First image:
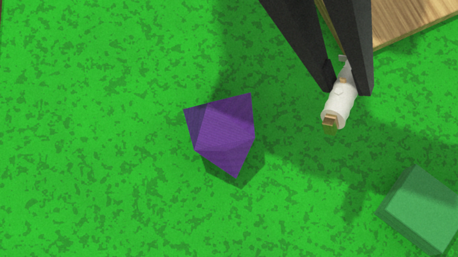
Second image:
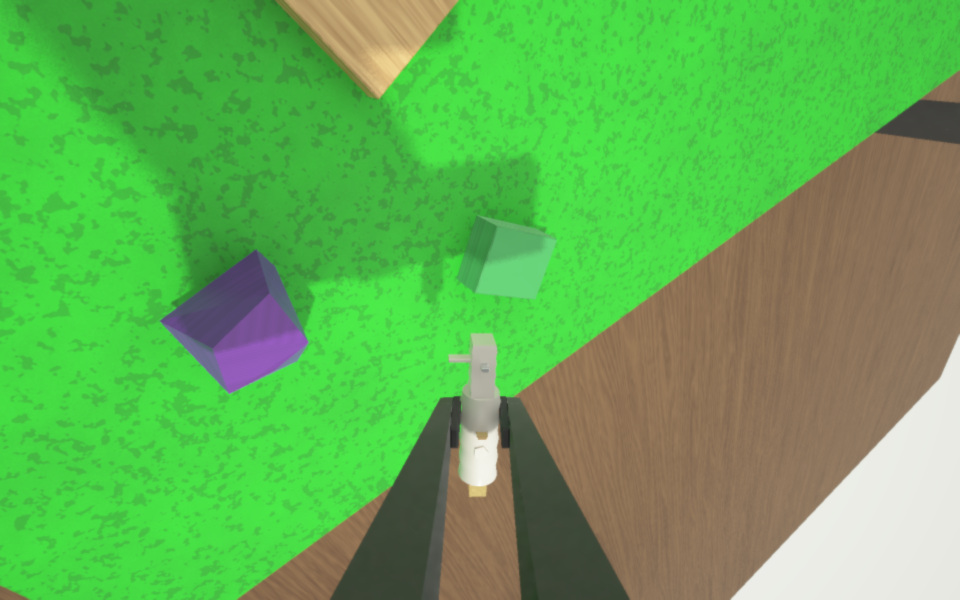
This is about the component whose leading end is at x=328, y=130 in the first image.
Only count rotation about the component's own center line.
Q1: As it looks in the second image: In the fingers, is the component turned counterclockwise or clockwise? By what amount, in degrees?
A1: Counterclockwise, 5°
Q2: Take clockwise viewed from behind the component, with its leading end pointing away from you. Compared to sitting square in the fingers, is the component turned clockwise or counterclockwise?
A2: Counterclockwise
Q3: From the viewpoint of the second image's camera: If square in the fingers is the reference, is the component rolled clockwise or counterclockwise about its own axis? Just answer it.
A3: Counterclockwise
